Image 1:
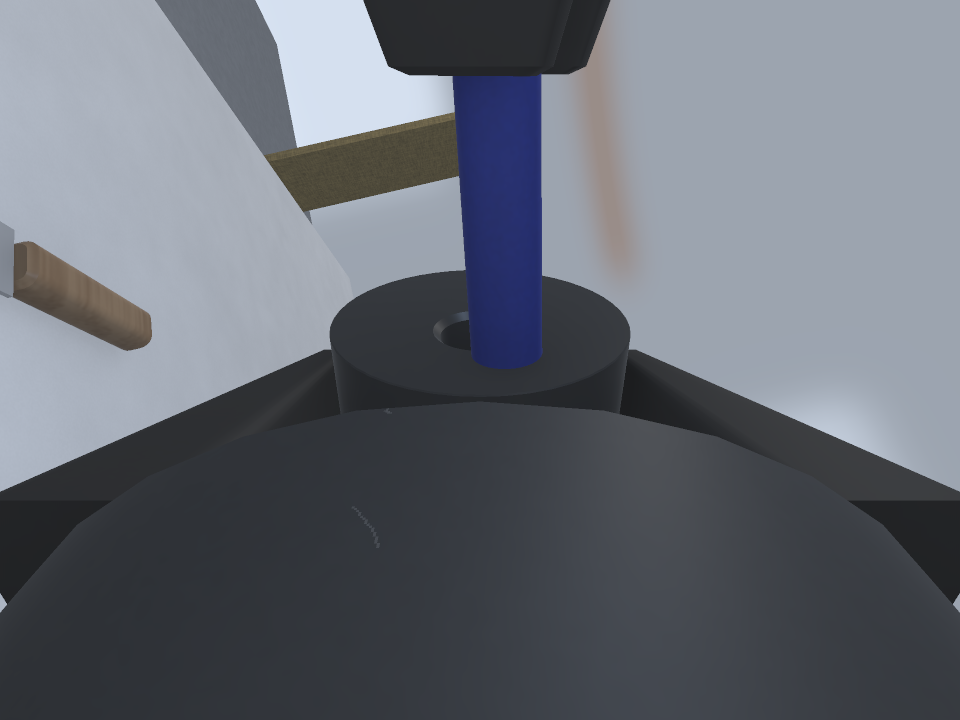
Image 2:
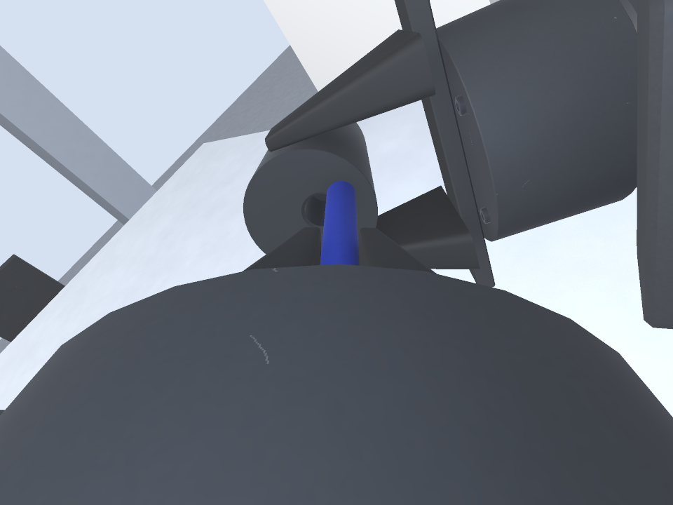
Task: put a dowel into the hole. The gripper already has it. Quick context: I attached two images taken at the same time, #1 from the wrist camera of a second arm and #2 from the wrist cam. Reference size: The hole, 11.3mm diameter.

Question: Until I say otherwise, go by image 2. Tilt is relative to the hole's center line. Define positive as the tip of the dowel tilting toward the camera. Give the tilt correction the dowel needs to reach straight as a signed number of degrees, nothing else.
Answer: -4

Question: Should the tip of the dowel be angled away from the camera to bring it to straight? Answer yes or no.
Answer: yes

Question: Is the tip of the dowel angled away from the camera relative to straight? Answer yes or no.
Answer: no

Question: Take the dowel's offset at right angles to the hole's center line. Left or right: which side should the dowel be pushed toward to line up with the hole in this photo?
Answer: left

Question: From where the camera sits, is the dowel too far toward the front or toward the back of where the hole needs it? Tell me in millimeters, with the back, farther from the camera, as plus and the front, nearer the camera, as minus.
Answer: -6.4 mm

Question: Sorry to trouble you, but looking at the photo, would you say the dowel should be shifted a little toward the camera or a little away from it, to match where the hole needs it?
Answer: away

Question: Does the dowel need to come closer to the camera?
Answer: No.
